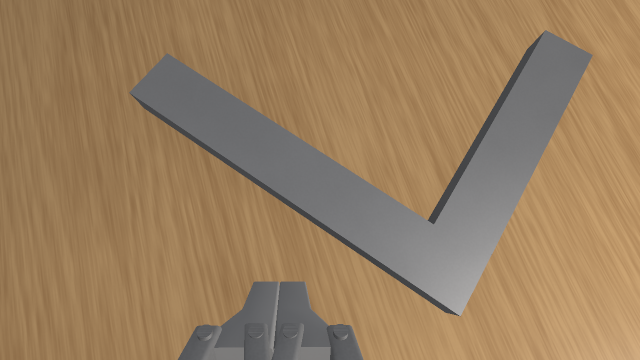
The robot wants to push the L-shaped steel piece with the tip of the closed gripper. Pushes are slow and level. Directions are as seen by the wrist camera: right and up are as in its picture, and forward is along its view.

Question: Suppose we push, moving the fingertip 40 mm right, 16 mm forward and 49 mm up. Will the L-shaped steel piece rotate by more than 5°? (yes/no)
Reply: no

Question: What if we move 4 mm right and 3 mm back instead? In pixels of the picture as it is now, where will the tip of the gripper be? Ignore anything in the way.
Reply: (289, 303)

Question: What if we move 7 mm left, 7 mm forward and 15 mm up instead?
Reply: (265, 257)
